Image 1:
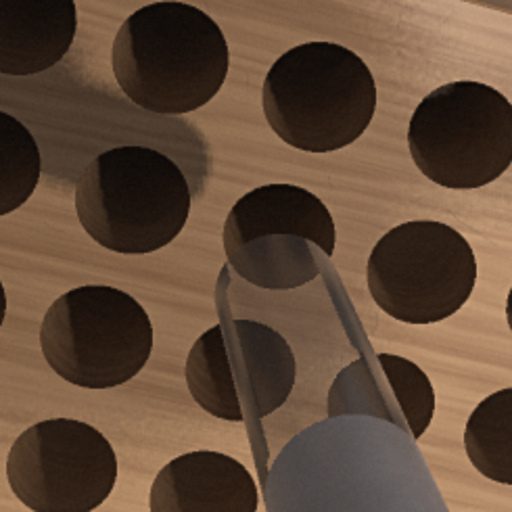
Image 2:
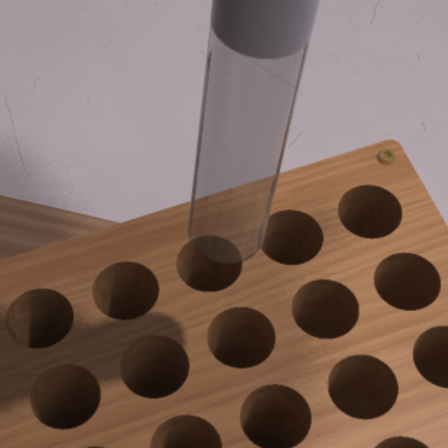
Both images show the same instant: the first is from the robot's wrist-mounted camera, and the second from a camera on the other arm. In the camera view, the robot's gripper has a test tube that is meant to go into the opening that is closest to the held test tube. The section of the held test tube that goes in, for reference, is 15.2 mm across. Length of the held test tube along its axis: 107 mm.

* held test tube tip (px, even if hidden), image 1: (276, 290)
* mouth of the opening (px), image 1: (279, 237)
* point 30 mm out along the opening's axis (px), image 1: (281, 314)
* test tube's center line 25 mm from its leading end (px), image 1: (305, 372)
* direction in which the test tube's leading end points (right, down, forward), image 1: [-0.21, -0.26, 0.94]
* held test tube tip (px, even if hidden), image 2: (225, 234)
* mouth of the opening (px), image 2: (241, 337)
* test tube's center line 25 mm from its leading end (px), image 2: (240, 149)
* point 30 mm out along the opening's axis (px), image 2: (245, 272)
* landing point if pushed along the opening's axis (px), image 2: (224, 320)
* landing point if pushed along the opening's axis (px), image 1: (274, 197)

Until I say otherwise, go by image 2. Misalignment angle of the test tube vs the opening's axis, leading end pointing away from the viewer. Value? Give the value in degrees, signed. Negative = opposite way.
-4.1

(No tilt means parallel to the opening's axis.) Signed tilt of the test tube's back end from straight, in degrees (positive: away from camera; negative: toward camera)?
+4.1°

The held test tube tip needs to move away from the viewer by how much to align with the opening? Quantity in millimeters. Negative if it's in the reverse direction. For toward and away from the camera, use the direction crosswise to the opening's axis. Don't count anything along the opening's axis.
-4

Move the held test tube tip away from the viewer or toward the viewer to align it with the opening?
toward
